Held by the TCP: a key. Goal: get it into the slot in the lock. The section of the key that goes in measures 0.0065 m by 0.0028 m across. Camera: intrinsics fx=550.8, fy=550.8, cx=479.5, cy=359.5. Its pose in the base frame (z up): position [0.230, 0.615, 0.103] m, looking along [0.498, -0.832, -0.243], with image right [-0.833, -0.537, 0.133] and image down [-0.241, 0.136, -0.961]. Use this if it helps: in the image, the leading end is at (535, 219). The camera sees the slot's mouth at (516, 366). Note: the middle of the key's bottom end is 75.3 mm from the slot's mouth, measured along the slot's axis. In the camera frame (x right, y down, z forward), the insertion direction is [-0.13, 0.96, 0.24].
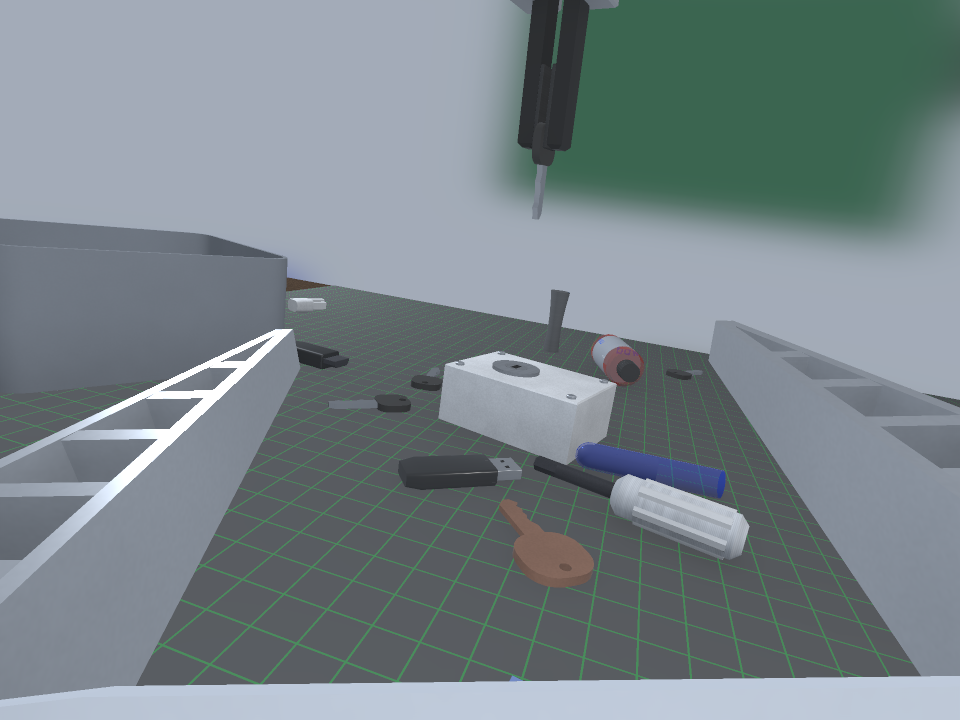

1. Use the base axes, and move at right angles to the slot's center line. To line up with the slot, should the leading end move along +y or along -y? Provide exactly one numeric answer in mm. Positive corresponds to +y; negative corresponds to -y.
-4
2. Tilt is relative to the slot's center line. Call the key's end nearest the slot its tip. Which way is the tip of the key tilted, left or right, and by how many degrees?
Right, 1.9 degrees
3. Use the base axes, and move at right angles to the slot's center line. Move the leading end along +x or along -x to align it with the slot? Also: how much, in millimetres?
0 mm
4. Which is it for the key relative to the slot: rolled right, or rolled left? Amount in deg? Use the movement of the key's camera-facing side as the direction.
Unclear from this view: somewhere between 6.0° left and 29.0° right. A closer look or another angle would help.
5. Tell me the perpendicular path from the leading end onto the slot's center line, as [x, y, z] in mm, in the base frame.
[0.0, -4.1, 0.0]
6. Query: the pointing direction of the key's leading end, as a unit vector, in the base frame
[-0.01, -0.05, -1.00]
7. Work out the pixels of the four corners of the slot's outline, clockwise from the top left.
(510, 366), (516, 364), (522, 366), (515, 368)
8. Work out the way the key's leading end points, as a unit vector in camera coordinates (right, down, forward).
[-0.10, 0.96, 0.28]
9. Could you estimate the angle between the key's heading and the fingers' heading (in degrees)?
0.0°
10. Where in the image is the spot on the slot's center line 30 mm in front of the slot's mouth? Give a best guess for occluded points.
(525, 310)
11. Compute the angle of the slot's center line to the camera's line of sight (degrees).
75.8°
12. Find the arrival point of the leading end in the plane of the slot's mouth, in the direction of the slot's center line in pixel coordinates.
(512, 367)
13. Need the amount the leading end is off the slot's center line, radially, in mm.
4 mm
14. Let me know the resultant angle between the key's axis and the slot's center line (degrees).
2.9°
